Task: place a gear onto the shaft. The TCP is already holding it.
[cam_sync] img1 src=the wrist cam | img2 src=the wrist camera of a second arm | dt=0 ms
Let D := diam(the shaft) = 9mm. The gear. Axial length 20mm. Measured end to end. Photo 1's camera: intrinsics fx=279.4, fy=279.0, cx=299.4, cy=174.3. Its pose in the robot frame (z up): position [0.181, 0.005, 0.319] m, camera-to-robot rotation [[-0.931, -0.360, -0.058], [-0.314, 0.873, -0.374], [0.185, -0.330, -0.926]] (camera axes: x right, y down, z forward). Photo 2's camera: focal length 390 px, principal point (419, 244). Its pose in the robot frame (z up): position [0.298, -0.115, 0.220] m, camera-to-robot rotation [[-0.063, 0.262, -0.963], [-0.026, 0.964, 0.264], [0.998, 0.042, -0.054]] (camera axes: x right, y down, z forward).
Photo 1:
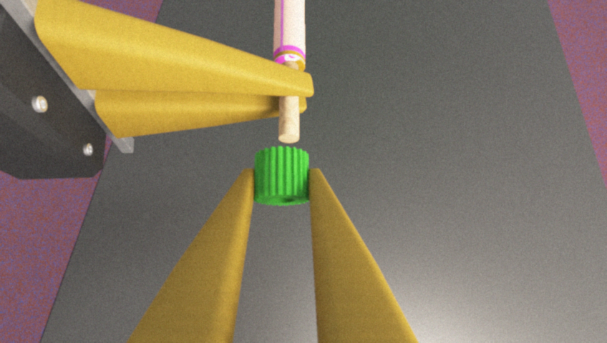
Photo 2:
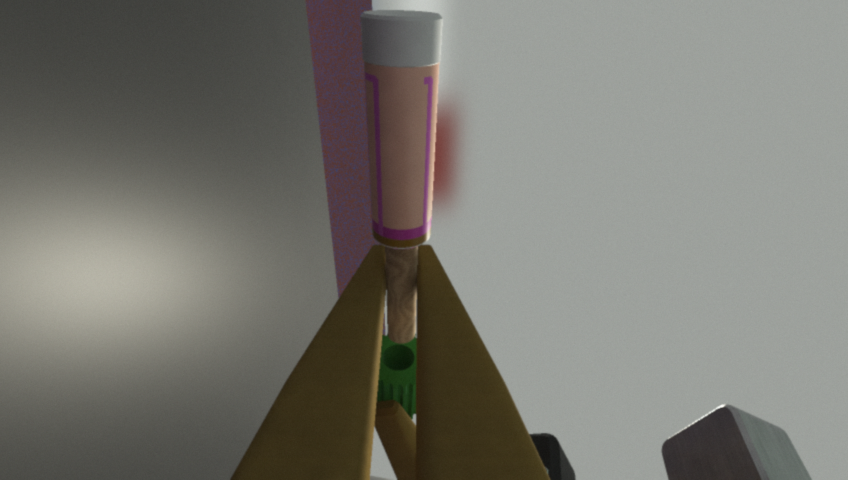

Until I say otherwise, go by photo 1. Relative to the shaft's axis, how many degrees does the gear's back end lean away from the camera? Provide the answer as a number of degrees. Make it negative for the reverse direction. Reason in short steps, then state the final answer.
If it were straight, the gear would be seen about 68° from end-on
It's seen about 70° from end-on
Its back end leans 70 - 68 = 2° further from the camera, so its leading end points nearer to the camera
=> 2
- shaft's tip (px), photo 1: (288, 138)
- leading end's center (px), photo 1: (281, 156)
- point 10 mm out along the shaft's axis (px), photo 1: (288, 159)
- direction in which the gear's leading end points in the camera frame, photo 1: [-0.02, -0.96, 0.29]
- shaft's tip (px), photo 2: (401, 332)
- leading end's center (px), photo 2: (398, 357)
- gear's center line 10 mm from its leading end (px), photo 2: (397, 375)
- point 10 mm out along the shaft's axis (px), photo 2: (401, 353)
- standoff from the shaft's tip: 8.4 mm
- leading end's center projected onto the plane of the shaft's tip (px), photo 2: (398, 339)
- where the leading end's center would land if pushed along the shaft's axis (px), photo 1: (281, 138)
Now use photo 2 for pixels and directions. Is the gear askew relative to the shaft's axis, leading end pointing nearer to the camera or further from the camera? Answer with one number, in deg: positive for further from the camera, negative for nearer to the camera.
-1
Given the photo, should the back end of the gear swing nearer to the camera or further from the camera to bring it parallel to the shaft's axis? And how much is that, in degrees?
1 degree nearer
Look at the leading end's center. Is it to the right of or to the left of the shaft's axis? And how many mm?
1.0 mm left
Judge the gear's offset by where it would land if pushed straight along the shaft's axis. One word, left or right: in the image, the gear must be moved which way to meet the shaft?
right
